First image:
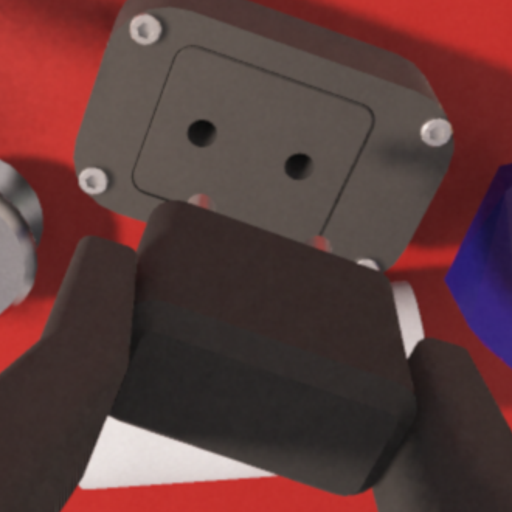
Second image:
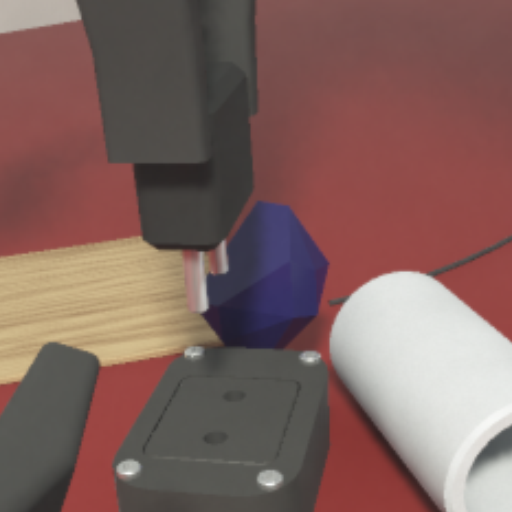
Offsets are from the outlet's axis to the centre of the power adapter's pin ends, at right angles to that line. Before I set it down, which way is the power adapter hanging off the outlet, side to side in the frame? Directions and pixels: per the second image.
Left
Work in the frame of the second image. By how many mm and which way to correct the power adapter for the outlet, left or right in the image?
1 mm right
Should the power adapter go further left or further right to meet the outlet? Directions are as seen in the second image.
right
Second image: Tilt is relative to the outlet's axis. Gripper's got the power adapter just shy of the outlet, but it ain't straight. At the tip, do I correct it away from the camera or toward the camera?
Toward
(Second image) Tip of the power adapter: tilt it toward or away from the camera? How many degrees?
Toward, 2.7°
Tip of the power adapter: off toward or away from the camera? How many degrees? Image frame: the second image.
Away, 2.7°
